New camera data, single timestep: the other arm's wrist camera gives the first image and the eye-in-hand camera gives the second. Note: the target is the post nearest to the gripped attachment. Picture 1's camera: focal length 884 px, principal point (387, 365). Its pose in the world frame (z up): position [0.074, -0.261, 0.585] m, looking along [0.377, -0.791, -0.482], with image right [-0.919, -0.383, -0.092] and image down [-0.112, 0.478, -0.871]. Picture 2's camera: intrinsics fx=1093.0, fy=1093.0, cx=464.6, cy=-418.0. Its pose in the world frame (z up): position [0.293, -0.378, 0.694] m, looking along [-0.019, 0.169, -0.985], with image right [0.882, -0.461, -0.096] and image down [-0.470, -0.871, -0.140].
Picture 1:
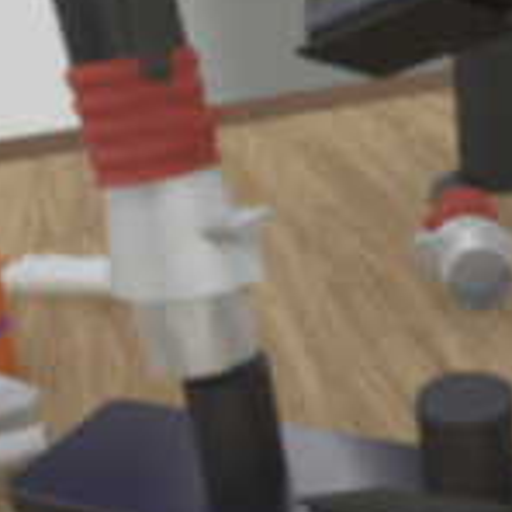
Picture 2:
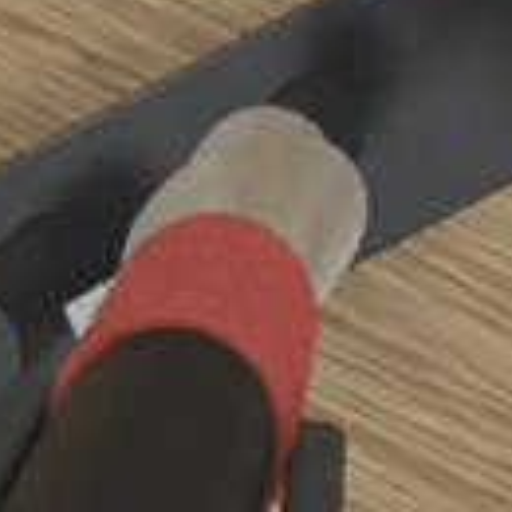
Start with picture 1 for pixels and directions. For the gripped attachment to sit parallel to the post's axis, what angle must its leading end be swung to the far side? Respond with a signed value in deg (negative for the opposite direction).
6
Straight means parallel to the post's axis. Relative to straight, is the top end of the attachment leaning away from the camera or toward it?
It leans 6 degrees away from the camera.
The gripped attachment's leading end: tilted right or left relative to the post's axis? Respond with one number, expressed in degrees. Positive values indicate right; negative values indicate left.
2
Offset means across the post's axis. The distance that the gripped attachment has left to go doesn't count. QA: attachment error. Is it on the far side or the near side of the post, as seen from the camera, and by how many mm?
Near side, 1.2 mm
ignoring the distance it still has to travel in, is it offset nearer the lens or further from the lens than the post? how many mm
nearer the lens, 1.2 mm
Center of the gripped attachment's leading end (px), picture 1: (205, 355)
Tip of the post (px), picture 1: (223, 364)
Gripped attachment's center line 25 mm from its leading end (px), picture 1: (182, 262)
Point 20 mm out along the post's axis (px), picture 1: (209, 294)
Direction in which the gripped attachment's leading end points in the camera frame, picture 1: [0.15, 0.91, 0.39]
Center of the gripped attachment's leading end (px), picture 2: (264, 186)
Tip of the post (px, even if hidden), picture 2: (267, 200)
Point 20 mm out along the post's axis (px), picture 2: (234, 249)
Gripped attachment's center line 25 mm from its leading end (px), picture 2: (239, 251)
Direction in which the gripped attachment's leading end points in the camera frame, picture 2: [-0.02, 0.12, 0.99]
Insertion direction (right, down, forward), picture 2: [0.10, 0.14, 0.99]
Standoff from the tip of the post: 4.1 mm
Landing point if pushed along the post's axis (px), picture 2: (270, 177)
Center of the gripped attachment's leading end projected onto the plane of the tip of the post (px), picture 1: (208, 369)
